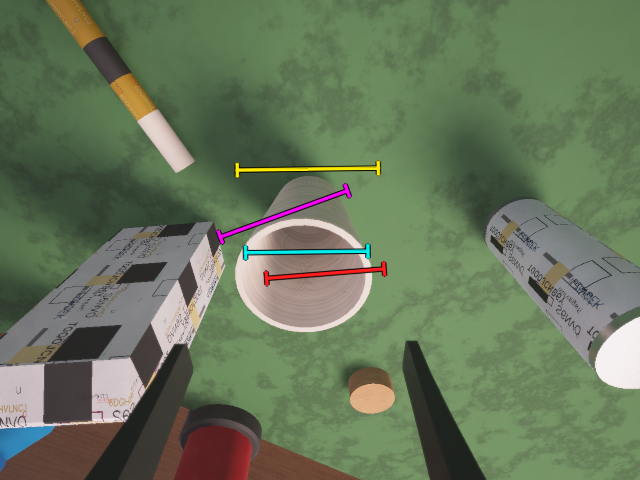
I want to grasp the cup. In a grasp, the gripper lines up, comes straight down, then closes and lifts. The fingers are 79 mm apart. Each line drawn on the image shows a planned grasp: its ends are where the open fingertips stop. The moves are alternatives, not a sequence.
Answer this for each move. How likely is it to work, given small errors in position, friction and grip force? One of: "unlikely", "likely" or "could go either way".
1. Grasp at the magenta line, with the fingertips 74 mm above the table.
unlikely
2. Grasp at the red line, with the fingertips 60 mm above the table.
unlikely
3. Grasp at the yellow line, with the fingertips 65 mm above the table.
unlikely
